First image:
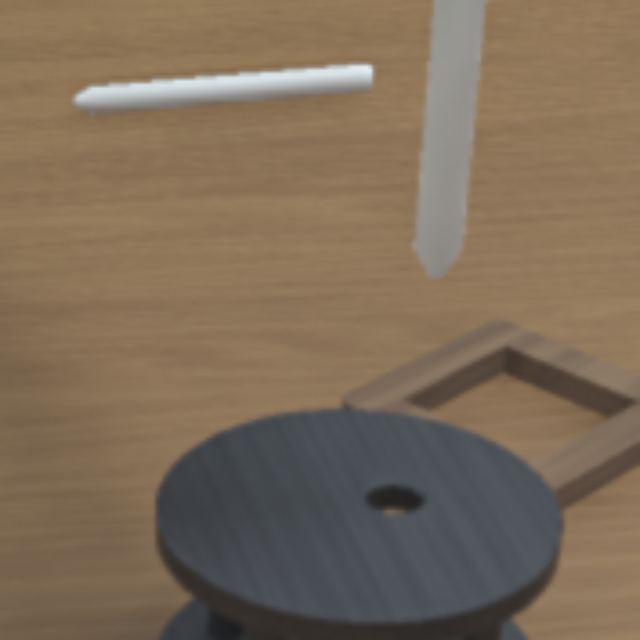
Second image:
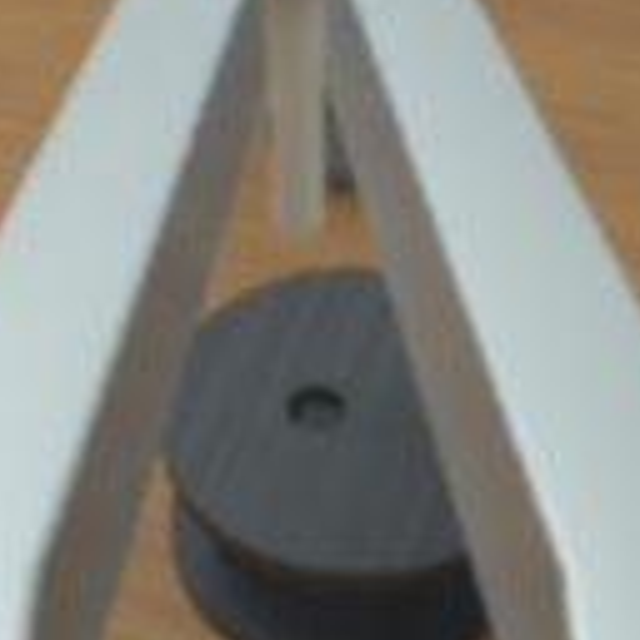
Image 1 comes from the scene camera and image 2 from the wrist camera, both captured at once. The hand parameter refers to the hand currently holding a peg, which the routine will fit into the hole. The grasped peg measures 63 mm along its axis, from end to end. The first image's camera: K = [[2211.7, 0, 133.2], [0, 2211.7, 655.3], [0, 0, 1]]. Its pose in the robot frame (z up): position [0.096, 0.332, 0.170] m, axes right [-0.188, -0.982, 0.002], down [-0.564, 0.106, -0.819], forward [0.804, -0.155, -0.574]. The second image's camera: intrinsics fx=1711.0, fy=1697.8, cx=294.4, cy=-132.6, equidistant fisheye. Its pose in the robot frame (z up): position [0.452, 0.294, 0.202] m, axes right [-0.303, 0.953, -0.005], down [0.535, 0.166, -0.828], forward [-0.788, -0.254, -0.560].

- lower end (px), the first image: (436, 274)
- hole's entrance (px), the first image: (394, 496)
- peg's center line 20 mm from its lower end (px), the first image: (450, 109)
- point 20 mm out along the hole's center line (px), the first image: (406, 352)
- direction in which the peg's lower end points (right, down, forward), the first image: [0.00, 0.82, 0.57]
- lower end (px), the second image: (297, 236)
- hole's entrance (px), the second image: (317, 405)
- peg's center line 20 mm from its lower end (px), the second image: (297, 108)
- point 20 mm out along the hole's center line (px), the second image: (317, 303)
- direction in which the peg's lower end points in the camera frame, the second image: [0.00, 0.83, 0.56]
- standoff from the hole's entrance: 30.2 mm
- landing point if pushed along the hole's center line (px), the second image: (298, 397)
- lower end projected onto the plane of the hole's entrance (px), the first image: (416, 497)
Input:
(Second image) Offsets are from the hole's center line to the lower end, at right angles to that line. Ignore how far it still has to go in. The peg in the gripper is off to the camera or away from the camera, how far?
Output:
Away from the camera, 1.4 mm.
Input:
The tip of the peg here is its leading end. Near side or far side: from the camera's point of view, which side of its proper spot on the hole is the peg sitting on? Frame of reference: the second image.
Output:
Far side
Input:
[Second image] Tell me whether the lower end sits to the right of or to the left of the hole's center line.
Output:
left
